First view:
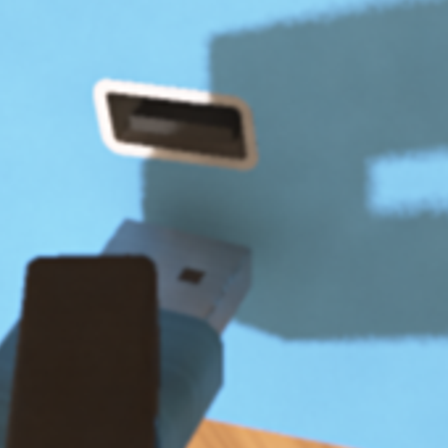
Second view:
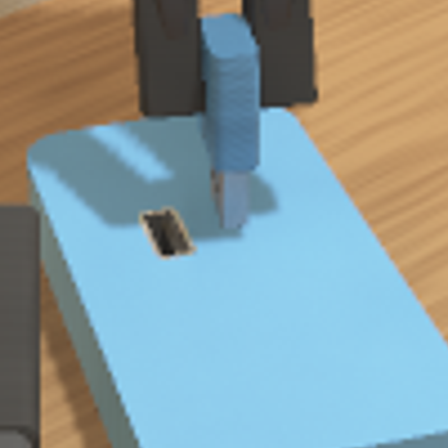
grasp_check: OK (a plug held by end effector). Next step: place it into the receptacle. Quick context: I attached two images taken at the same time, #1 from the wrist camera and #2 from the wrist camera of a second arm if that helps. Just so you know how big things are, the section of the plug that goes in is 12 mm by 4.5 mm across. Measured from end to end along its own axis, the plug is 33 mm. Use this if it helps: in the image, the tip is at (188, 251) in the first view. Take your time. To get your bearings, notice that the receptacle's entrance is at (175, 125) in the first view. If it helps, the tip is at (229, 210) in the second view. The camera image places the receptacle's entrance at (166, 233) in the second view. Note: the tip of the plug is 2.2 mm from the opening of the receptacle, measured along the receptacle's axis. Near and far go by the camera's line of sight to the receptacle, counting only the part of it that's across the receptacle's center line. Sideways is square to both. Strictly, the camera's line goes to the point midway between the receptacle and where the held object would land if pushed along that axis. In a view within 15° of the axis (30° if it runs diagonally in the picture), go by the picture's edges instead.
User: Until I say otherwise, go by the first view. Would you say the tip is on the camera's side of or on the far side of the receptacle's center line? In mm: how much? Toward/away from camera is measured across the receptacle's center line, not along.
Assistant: 8.6 mm to the far side

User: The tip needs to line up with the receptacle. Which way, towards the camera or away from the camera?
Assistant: Towards

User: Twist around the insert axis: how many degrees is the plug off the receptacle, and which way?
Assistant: 7°, clockwise

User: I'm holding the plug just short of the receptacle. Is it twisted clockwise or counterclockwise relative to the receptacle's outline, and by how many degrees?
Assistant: Clockwise, 7 degrees.

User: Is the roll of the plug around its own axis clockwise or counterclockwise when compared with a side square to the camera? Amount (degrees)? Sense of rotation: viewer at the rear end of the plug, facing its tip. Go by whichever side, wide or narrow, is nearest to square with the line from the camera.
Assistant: 27 degrees counterclockwise

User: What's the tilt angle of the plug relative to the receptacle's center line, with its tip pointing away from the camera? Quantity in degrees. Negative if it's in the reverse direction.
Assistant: +1

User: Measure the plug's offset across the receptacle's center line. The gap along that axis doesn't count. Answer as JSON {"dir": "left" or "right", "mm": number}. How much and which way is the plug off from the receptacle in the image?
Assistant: {"dir": "right", "mm": 7.4}

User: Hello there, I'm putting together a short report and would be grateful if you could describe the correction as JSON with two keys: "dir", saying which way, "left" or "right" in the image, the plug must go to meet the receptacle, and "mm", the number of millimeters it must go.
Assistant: {"dir": "left", "mm": 7.4}
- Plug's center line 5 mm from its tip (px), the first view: (166, 284)
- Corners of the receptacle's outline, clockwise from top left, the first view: (103, 89), (240, 106), (248, 160), (113, 142)
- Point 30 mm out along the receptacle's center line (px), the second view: (163, 80)
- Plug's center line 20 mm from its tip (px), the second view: (228, 107)
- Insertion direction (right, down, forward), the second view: [0.05, 0.84, 0.54]
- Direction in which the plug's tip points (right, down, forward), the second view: [0.06, 0.86, 0.51]
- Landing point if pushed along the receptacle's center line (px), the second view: (229, 221)
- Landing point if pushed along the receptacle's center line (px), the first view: (199, 236)

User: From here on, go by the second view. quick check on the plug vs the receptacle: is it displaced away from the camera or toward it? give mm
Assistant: away from the camera, 3.6 mm
